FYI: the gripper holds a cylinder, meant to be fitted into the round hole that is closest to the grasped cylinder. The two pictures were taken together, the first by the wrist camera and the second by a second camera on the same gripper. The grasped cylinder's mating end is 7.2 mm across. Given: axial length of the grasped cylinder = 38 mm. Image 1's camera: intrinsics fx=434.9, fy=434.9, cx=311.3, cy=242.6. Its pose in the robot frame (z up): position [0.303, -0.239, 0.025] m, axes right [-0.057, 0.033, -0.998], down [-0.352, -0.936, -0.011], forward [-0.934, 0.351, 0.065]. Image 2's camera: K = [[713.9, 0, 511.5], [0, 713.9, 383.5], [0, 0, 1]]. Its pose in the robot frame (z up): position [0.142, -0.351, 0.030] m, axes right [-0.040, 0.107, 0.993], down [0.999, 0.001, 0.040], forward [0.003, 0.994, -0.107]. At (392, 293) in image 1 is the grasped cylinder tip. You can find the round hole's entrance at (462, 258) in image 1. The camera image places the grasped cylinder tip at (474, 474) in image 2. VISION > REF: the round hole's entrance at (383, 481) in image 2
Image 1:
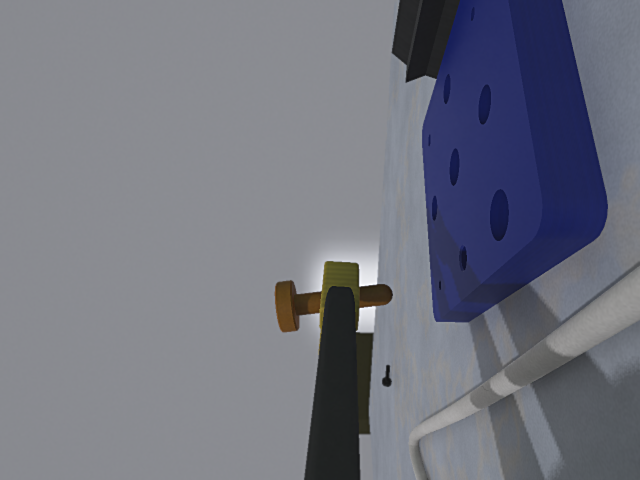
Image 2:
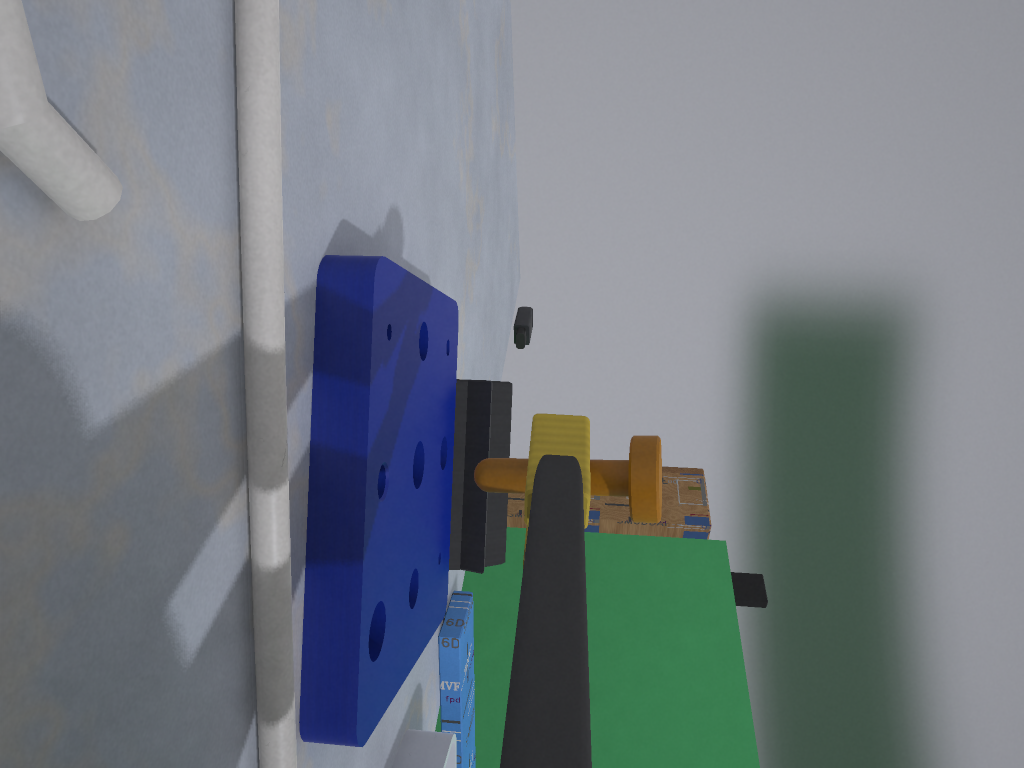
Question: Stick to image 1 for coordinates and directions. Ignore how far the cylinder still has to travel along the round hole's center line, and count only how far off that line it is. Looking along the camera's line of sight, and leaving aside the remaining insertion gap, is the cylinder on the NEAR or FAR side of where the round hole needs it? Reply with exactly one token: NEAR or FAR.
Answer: FAR
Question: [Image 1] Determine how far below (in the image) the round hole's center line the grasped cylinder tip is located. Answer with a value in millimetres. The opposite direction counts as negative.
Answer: 11.8
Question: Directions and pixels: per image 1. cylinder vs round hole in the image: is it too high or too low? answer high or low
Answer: low
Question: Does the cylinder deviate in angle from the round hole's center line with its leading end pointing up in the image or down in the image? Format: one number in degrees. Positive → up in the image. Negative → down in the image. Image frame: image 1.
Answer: 8
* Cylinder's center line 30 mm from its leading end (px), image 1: (302, 304)
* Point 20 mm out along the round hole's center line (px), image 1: (401, 257)
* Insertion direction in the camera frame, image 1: [1.00, 0.01, -0.06]
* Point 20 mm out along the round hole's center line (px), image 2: (470, 486)
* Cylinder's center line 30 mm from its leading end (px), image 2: (619, 478)
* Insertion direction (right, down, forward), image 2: [-0.99, -0.04, 0.11]
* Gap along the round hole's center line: 22.7 mm
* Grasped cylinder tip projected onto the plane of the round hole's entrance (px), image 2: (369, 469)
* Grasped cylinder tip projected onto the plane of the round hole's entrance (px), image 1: (462, 294)
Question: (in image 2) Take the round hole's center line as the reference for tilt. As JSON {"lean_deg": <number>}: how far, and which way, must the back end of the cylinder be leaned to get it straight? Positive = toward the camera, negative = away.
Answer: {"lean_deg": -8}
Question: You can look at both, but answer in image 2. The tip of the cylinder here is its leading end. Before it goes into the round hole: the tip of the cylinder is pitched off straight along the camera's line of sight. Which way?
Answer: Away from the lens
